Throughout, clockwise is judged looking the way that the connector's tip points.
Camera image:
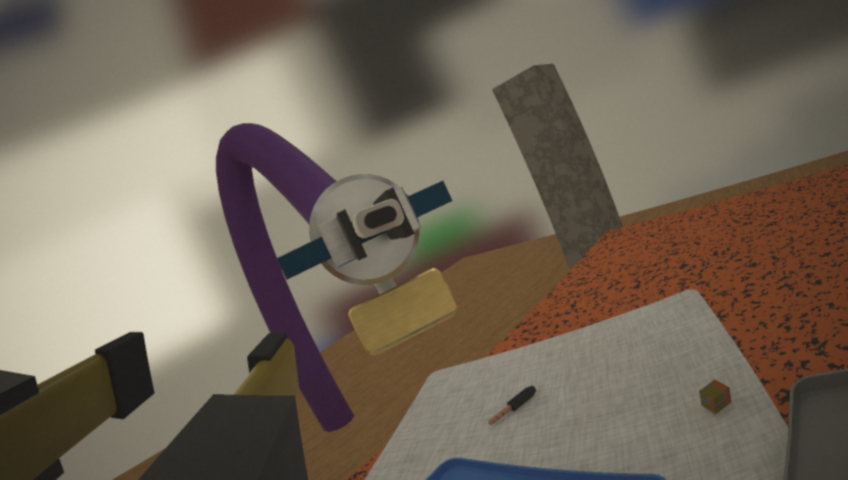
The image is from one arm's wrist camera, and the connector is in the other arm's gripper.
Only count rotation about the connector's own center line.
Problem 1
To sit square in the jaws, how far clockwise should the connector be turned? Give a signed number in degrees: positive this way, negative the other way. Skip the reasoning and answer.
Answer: 4
